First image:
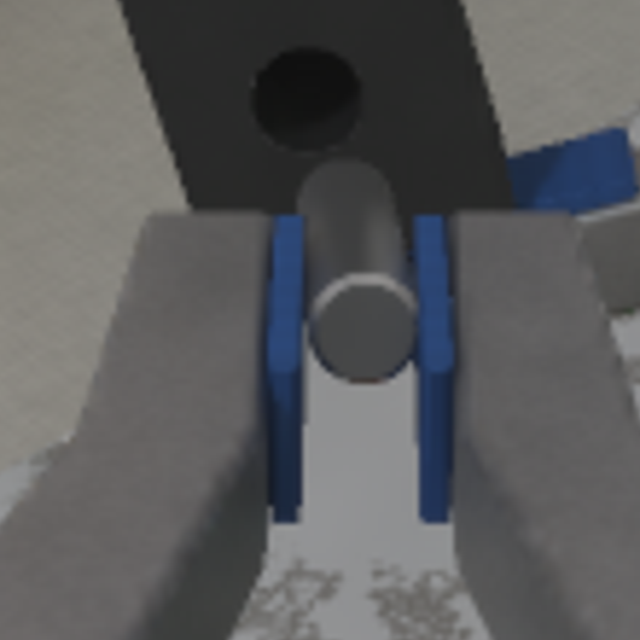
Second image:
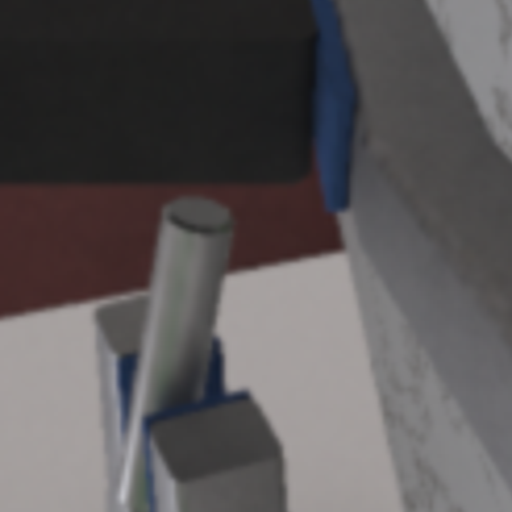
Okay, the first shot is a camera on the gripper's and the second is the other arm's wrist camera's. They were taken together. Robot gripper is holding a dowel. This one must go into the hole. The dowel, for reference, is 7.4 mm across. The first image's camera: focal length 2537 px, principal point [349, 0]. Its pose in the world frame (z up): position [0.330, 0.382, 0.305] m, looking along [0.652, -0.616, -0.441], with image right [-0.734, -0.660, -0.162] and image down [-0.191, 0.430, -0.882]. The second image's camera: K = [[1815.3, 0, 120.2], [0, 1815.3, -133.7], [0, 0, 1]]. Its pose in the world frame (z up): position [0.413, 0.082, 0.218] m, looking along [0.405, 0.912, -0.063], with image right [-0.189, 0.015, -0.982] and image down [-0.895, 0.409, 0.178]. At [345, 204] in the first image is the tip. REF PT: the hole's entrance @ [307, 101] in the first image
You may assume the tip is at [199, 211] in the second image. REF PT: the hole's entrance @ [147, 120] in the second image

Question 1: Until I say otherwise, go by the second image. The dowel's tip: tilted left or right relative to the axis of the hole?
Right

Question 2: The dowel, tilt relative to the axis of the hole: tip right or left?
Right

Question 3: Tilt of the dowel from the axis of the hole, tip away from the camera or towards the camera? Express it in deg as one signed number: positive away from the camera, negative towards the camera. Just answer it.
+4.5

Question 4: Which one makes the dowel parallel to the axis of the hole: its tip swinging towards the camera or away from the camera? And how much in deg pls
Towards, 4.5°

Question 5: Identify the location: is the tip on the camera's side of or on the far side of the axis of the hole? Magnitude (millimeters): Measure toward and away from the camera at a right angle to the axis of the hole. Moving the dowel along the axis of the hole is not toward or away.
Camera's side, 1.3 mm

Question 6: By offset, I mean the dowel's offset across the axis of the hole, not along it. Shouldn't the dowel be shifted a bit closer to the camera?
No

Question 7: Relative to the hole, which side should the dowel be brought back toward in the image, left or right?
Left
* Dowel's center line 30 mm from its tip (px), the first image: [362, 310]
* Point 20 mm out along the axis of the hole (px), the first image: [306, 197]
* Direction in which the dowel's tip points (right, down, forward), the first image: [-0.04, -0.15, 0.99]
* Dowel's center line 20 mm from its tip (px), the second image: [170, 379]
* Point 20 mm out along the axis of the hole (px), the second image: [146, 286]
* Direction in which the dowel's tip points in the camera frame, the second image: [0.15, -0.95, -0.29]
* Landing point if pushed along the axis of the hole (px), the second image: [201, 127]
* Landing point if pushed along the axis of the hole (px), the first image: [344, 156]

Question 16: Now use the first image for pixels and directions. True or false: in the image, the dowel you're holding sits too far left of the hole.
False

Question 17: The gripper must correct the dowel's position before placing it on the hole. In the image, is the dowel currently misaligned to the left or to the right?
To the right
